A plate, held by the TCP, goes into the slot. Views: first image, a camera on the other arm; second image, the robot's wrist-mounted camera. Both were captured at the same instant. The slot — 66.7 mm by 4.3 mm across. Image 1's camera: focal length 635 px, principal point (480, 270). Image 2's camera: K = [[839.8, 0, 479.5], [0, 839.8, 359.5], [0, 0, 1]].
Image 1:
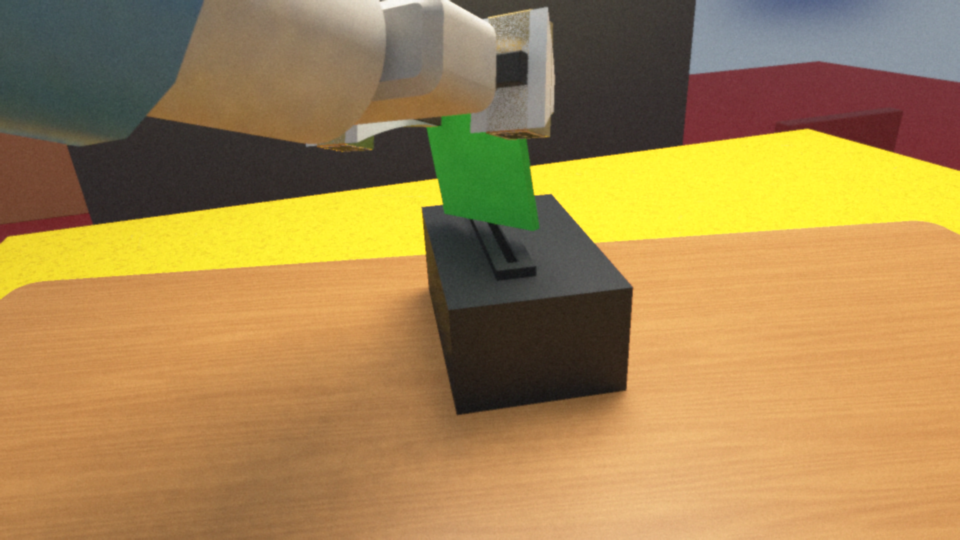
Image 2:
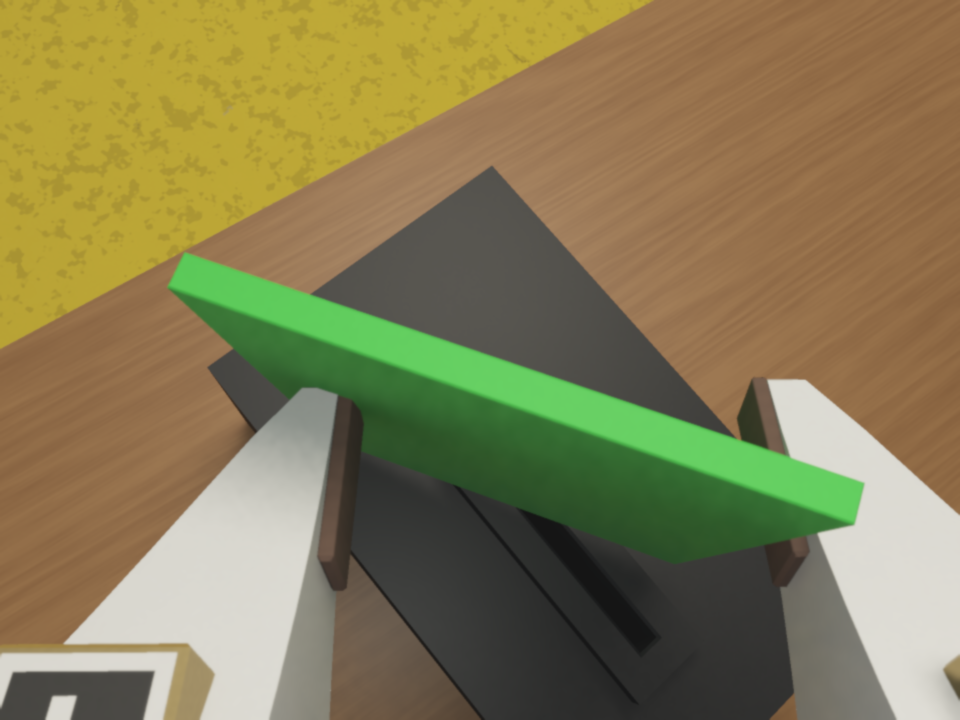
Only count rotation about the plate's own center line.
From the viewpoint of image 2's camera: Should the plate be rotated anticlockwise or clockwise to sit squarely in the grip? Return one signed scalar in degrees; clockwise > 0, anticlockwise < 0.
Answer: -20.4
